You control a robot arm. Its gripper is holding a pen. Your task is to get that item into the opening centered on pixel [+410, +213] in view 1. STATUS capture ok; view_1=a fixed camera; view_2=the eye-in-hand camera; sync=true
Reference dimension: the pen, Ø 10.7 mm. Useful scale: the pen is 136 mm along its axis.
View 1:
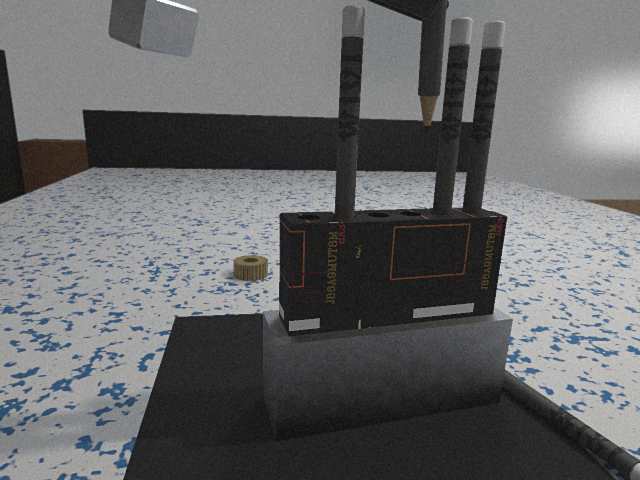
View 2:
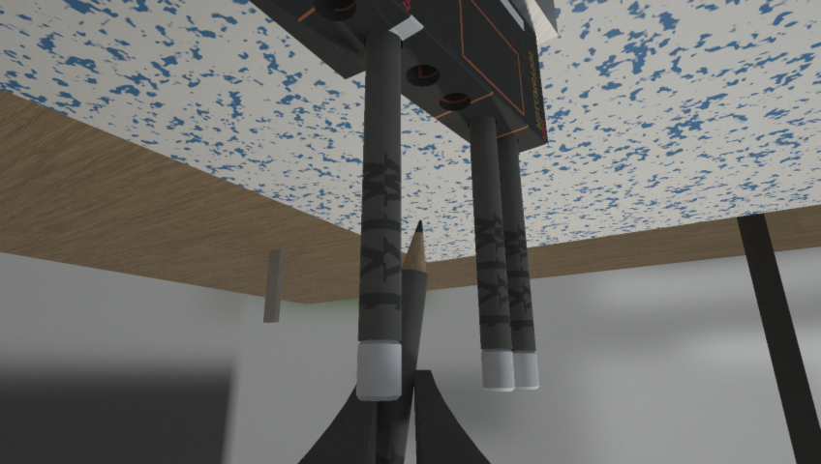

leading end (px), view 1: [426, 135]
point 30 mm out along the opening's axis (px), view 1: [415, 160]
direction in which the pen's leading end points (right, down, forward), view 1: [0.02, 0.91, 0.40]
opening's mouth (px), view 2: [455, 102]
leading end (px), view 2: [420, 220]
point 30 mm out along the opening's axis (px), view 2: [458, 175]
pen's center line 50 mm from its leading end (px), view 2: [400, 364]
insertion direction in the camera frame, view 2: [-0.01, -0.95, 0.30]
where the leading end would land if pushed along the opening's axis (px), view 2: [419, 112]
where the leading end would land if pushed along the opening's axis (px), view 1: [418, 220]
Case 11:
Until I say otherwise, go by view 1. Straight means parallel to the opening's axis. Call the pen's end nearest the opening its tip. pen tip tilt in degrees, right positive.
2
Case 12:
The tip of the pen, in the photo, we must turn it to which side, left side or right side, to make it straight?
left
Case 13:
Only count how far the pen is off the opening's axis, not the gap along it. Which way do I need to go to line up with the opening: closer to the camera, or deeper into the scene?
Deeper into the scene.
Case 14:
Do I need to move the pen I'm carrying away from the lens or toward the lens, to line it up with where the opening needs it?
I need to move it away from the lens.
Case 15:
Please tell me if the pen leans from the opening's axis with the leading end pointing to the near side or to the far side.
far side
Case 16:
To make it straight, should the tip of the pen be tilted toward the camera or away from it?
The tip should be tilted 8° toward the camera.
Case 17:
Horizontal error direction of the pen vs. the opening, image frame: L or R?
R
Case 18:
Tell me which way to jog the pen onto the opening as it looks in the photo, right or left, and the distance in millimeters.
Left, 4 millimeters
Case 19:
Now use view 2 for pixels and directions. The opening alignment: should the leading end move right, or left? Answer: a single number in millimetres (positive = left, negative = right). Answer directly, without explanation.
-14
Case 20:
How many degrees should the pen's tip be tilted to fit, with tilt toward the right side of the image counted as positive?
-8°
